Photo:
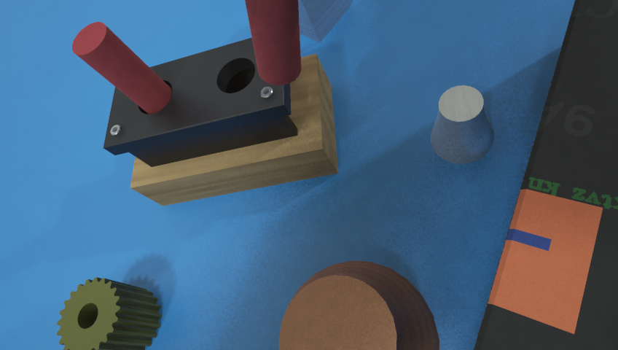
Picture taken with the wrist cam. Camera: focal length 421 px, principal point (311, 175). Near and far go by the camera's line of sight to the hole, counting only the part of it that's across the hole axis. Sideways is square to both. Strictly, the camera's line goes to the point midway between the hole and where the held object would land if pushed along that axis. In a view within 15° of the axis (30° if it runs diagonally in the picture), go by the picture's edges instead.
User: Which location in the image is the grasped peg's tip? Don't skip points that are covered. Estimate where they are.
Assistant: (279, 68)
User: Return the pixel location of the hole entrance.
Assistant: (235, 75)
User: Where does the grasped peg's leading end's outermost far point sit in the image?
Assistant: (269, 53)
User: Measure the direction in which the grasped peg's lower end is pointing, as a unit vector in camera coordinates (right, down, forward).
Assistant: [0.01, 0.46, 0.89]
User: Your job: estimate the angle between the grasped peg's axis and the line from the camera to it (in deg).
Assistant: 42°
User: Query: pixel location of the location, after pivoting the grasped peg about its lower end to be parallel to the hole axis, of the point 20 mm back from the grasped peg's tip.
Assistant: (248, 17)
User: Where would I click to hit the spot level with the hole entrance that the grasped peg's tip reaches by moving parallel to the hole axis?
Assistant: (296, 95)
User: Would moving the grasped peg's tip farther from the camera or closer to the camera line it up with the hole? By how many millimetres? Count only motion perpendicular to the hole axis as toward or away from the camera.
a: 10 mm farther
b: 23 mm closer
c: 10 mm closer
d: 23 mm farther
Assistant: d
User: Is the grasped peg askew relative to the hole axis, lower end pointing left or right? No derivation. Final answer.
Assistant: left
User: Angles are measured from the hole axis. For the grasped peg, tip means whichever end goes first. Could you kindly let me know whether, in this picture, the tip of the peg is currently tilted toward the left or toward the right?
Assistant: The tip is tilted toward the left.
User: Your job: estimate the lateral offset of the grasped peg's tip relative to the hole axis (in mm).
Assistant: 26 mm
